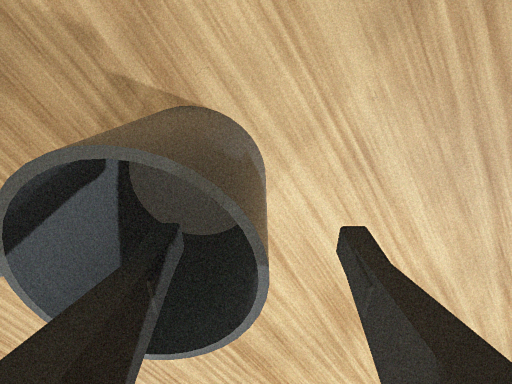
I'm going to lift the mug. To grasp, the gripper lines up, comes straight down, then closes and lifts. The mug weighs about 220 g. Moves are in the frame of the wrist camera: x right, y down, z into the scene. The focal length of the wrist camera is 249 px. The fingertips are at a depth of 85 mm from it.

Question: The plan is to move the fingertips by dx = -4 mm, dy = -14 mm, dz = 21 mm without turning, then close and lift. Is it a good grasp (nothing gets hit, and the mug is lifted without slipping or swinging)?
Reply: Yes

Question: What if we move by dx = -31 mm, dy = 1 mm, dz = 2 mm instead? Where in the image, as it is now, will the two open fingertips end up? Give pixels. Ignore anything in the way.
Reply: [96, 239] and [247, 241]

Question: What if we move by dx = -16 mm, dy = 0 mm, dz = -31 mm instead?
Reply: [69, 262] and [312, 267]
